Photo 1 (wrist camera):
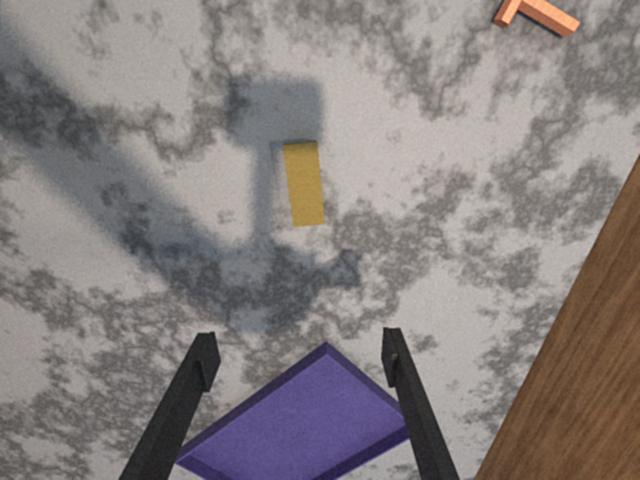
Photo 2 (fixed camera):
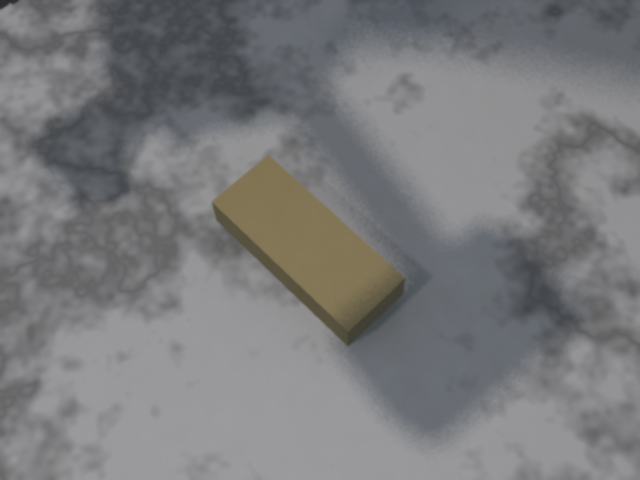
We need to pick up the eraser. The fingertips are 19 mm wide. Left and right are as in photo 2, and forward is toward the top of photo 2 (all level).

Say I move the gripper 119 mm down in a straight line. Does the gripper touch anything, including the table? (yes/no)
yes
